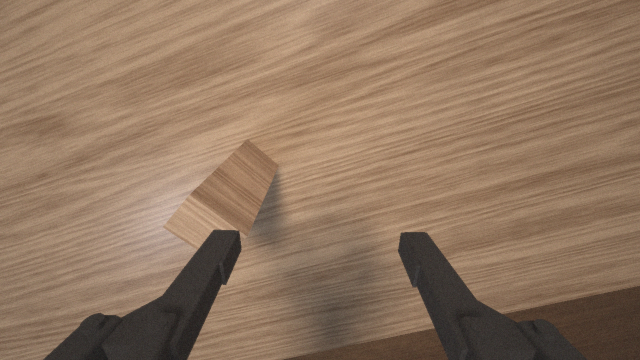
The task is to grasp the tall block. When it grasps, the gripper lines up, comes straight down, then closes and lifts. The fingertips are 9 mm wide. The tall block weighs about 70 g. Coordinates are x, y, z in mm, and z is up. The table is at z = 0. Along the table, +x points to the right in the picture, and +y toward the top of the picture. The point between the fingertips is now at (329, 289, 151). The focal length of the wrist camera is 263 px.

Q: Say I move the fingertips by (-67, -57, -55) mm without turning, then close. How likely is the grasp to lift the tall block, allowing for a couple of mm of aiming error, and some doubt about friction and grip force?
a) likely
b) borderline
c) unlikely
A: c

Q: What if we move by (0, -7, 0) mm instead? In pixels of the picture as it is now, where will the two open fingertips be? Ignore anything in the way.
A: (242, 254) and (397, 256)

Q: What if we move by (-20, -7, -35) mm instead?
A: (223, 210) and (340, 211)

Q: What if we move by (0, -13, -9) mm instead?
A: (249, 251) and (390, 253)

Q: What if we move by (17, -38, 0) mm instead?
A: (288, 309) and (426, 311)

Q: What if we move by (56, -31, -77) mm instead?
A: (356, 211) and (444, 212)

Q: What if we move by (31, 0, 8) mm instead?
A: (320, 252) and (491, 254)

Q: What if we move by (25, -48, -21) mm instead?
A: (309, 290) and (425, 291)
